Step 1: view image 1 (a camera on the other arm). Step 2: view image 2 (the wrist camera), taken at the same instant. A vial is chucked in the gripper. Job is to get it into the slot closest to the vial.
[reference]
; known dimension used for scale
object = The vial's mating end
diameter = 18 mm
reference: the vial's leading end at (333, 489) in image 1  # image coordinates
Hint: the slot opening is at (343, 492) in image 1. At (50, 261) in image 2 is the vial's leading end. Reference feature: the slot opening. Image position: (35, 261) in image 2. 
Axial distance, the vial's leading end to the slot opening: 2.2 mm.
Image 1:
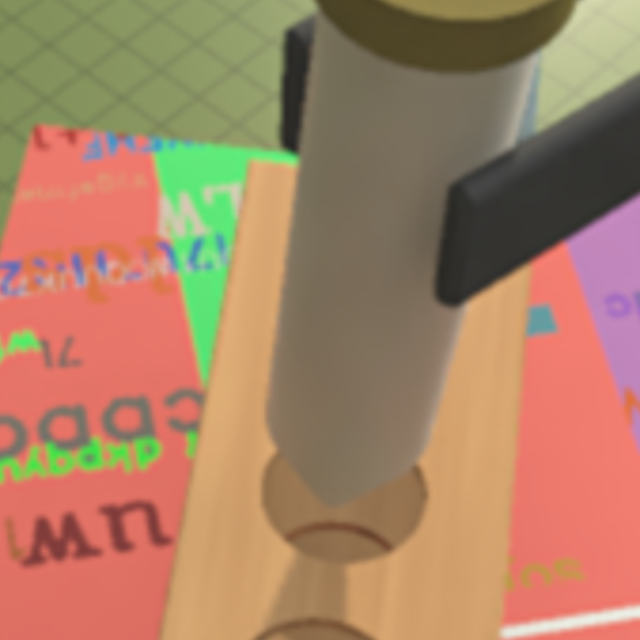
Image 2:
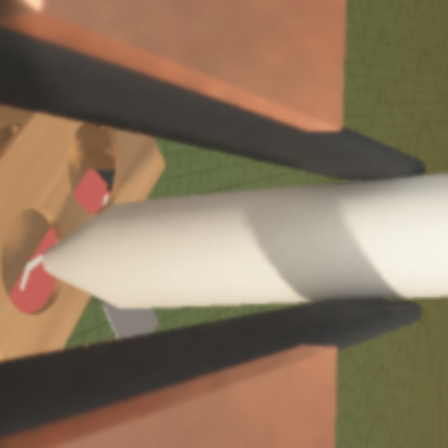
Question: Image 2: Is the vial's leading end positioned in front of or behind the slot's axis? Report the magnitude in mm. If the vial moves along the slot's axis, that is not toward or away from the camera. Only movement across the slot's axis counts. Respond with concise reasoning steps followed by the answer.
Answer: Image 2: tip at (50, 261), slot at (35, 261)
Image 1: tip at (333, 489), slot at (343, 492)
Let g be the gap along the axis, d the offset away from image 2's camera, and s the offset downward in image 2
s ≈ -0.2 mm
In image 2 it looks 2.7 mm out along the axis: 0.77 g + 0.64 d = 2.7
In image 1 it looks 0.2 mm out along the axis: 0.55 g - 0.55 d + 0.63 s = 0.2
Solving: g = 2.2 mm, d = 1.6 mm
Final answer: Behind, 1.6 mm

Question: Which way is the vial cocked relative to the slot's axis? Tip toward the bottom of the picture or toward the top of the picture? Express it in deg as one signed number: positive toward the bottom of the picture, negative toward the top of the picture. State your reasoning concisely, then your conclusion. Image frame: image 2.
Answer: Tip at (50, 261)
50 mm back along its center line: (307, 243)
If it were straight, that would be at (307, 269)
The difference has a component of 26.3 px toward the top of the picture
At about 6.49 px/mm, that's 26.3 / 6.49 = 4.1 mm
Its tail end leans asin(4.1 / 50) = 5° that way, so its tip points toward the bottom of the picture
Final answer: 5

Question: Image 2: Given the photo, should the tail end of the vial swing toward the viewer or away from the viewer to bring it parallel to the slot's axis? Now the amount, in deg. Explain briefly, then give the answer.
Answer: If it were straight, the vial would be seen about 52° from end-on
It's seen about 51° from end-on
Its tail end leans 52 - 51 = 1° toward the viewer, so its tip points away from the viewer
Final answer: Away, 1°

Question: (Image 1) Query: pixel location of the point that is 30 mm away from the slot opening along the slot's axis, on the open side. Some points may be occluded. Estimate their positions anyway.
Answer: (359, 331)

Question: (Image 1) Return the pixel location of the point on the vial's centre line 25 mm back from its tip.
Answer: (358, 370)

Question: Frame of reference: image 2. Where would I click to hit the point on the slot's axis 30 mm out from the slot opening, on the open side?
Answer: (177, 266)

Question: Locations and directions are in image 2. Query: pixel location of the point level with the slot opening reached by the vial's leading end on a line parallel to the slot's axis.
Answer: (41, 260)

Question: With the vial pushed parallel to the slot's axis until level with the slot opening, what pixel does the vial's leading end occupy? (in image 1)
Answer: (332, 500)

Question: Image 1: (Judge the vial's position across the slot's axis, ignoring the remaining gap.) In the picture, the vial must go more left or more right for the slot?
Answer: More right
